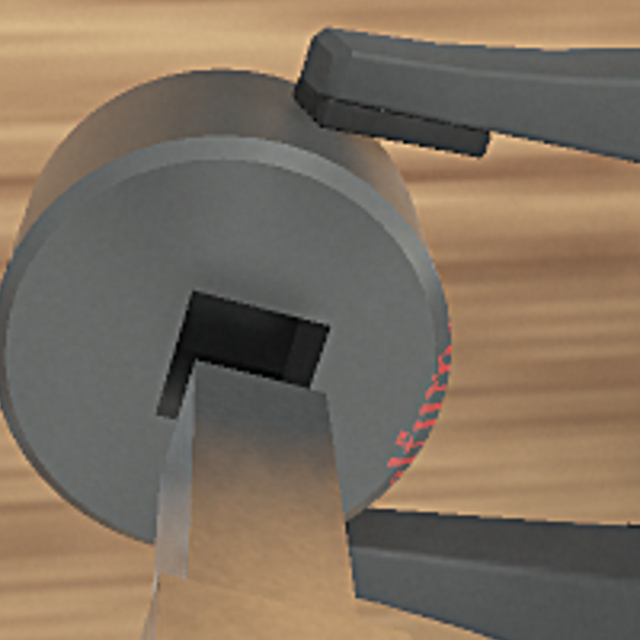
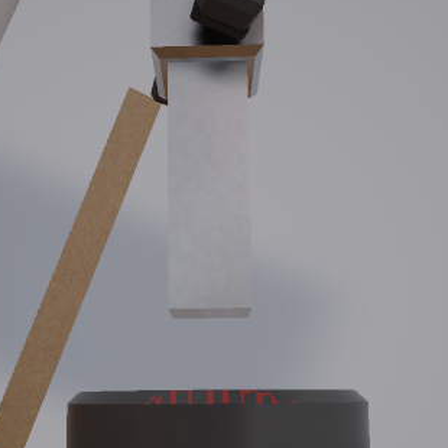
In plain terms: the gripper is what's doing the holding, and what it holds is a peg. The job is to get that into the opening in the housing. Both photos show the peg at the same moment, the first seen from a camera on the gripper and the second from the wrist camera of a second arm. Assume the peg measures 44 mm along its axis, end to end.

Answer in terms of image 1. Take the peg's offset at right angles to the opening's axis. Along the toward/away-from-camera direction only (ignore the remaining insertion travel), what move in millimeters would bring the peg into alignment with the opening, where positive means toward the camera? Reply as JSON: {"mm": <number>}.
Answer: {"mm": 0.6}
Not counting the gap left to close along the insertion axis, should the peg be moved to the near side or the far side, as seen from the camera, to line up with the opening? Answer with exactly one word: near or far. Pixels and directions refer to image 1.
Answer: near
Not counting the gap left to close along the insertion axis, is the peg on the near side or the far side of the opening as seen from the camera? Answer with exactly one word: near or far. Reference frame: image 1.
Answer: far
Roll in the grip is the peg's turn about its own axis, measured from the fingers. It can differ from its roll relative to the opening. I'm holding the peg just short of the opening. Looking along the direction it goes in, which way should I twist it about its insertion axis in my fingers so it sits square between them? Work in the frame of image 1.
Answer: Counterclockwise
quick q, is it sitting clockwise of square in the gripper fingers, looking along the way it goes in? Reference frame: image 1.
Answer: yes
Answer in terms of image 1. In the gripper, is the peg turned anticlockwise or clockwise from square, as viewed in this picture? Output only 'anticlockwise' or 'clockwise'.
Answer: clockwise
